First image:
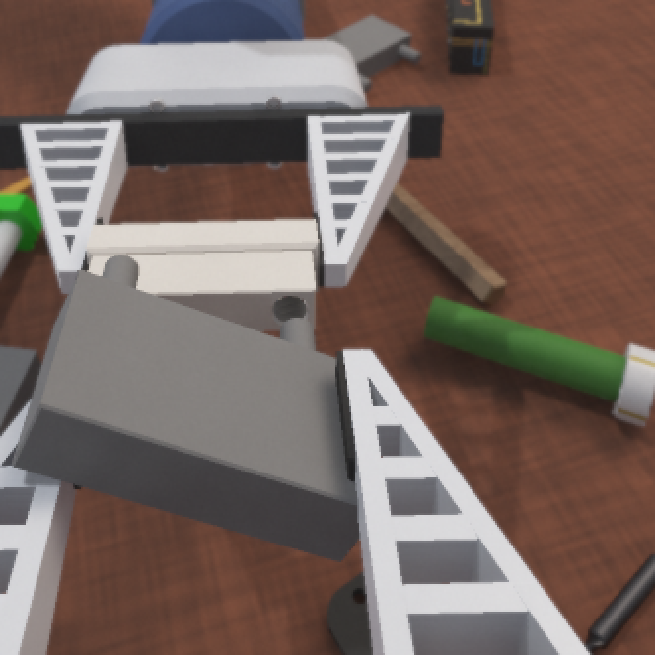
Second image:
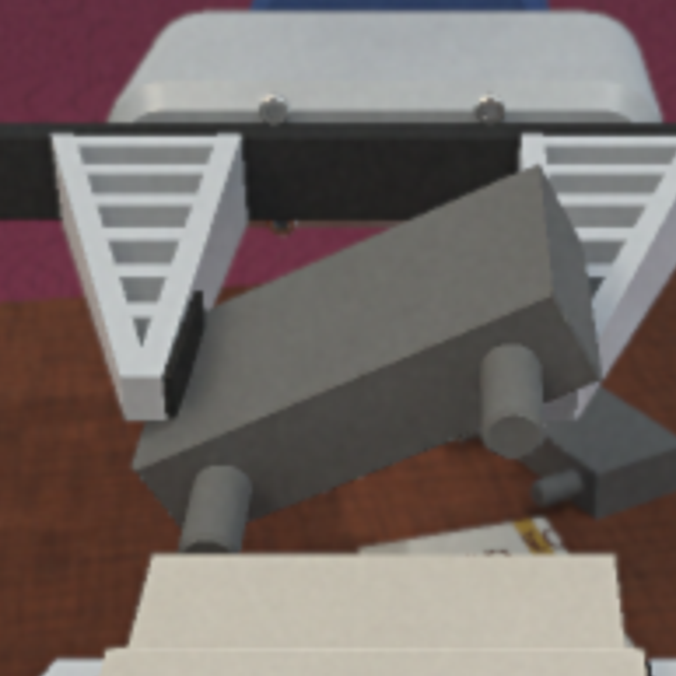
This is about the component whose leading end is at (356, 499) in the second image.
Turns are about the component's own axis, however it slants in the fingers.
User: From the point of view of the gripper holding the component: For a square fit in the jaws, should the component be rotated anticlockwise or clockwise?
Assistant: Anticlockwise
